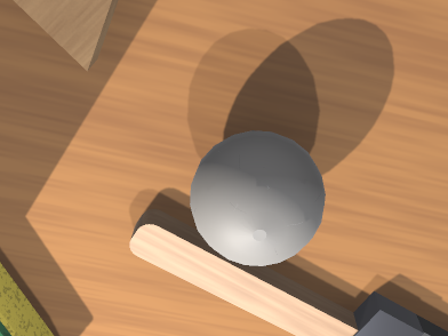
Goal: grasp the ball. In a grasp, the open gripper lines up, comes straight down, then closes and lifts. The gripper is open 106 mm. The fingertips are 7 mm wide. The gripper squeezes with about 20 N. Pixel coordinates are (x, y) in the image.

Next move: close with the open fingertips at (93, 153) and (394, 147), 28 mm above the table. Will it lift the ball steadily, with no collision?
No.
